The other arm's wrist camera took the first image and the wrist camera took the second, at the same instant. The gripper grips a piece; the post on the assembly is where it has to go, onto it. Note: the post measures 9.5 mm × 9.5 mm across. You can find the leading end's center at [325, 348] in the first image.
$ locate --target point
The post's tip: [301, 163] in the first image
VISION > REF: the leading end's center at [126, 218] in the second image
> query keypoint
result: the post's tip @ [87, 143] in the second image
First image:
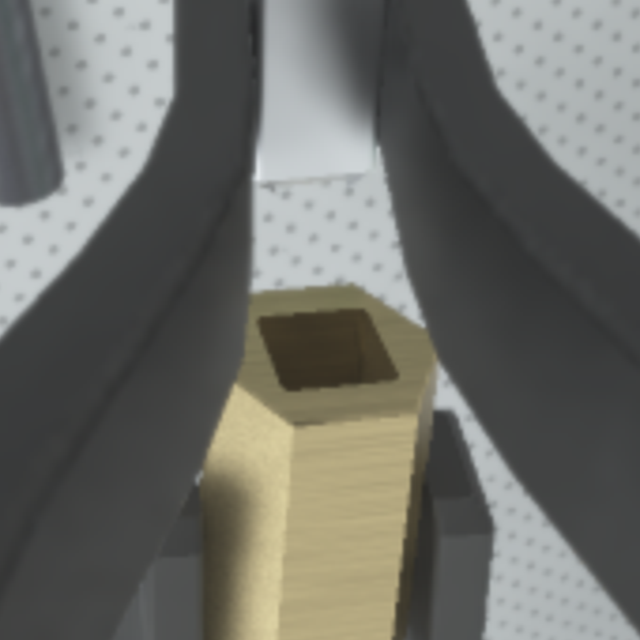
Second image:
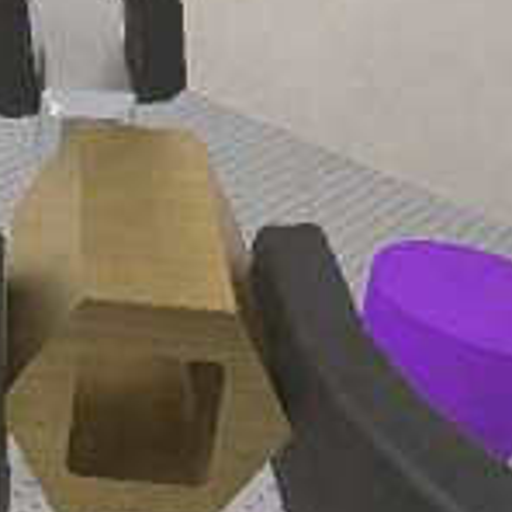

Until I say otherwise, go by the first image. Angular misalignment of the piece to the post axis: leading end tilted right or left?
right
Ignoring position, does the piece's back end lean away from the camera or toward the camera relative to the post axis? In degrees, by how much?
toward, 3°
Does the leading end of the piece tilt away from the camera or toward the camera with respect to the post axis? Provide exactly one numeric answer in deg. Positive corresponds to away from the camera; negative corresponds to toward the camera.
3
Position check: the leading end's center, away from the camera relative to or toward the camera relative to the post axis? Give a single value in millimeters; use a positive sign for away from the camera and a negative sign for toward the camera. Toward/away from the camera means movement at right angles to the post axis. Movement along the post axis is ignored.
-0.1
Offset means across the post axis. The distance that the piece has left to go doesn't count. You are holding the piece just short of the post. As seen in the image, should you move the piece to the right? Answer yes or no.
No
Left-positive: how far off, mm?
-2.6 mm
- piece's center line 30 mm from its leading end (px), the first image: [302, 616]
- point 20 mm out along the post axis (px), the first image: [293, 362]
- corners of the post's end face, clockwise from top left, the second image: [51, 104], [129, 108], [122, 180], [45, 176]
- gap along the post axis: 18.1 mm
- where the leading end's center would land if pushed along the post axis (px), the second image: [113, 137]
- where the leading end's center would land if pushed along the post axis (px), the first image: [334, 166]
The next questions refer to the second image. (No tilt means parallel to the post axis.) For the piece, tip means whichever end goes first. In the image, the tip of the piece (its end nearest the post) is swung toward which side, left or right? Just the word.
right
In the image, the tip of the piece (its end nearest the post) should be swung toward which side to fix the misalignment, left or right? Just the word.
left
